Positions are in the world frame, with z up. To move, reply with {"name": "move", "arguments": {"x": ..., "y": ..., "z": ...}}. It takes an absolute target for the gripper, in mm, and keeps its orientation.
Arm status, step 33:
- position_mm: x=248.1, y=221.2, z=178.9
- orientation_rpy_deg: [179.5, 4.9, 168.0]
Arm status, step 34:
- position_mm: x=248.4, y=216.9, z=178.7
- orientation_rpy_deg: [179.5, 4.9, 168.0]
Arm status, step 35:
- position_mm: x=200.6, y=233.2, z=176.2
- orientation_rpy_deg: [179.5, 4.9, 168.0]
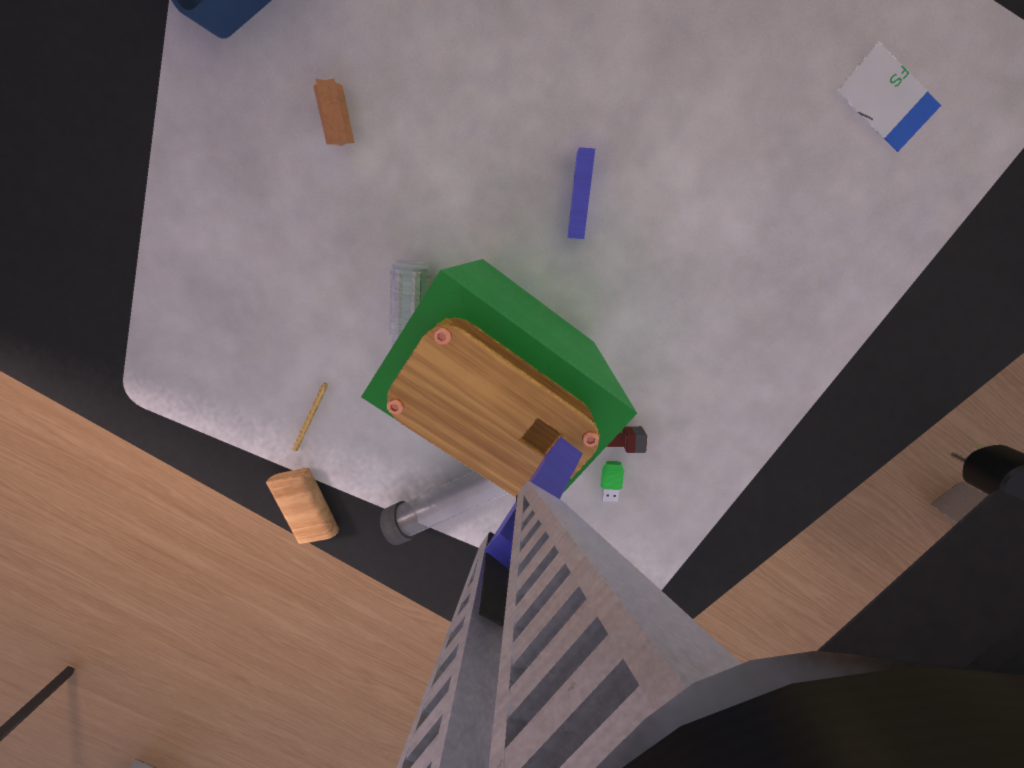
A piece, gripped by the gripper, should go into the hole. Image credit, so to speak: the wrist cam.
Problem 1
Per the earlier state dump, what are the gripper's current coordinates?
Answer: x=200.6, y=233.2, z=176.2
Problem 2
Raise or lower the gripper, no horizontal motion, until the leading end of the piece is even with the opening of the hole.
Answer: {"name": "move", "arguments": {"x": 200.6, "y": 233.2, "z": 171.5}}
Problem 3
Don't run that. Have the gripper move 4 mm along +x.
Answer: {"name": "move", "arguments": {"x": 204.6, "y": 233.2, "z": 176.2}}
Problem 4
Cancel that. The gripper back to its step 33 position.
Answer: {"name": "move", "arguments": {"x": 248.1, "y": 221.2, "z": 178.9}}
